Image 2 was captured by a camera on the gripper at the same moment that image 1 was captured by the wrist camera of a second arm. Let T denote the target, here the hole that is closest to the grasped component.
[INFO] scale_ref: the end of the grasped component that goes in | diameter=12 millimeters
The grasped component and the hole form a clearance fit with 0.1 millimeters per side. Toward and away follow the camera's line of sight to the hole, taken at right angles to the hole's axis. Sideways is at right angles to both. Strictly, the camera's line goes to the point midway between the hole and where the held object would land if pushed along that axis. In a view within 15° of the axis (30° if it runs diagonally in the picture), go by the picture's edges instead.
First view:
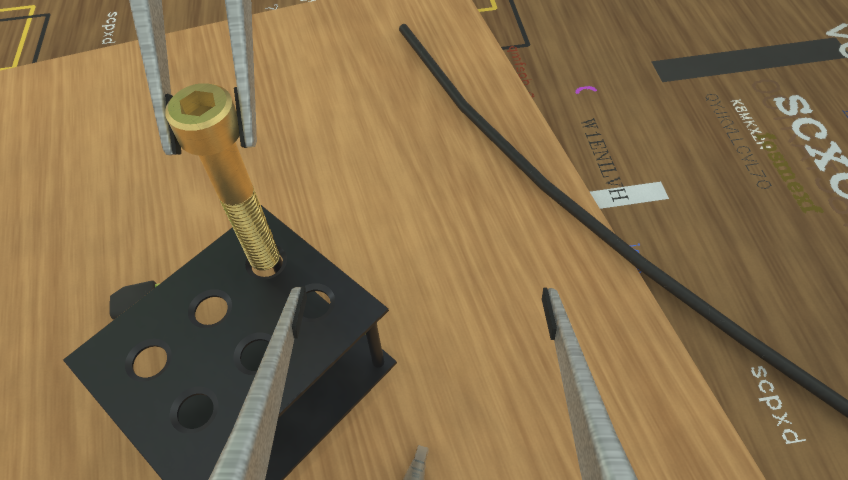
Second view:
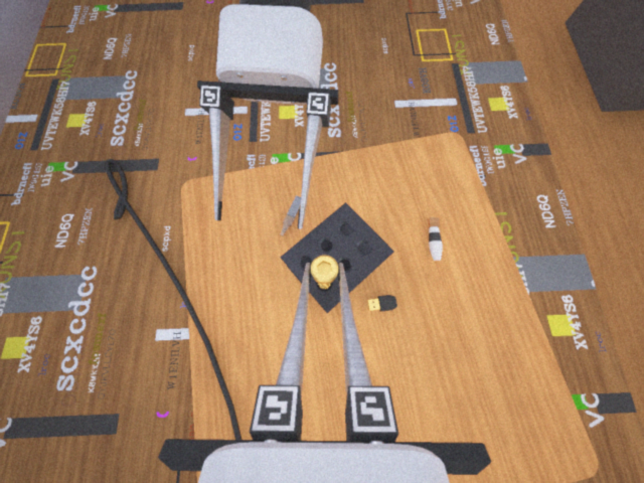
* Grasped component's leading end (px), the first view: [264, 258]
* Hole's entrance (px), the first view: [266, 261]
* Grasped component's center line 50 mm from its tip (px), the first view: [228, 173]
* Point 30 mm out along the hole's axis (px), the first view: [246, 215]
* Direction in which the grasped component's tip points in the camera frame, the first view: [0.03, 0.57, 0.82]
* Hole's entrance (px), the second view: [324, 283]
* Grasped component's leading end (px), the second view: [324, 282]
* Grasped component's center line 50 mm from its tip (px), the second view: [324, 275]
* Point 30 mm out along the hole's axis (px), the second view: [324, 278]
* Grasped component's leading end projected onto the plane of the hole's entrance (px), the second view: [324, 283]
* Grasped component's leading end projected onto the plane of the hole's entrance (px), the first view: [266, 261]
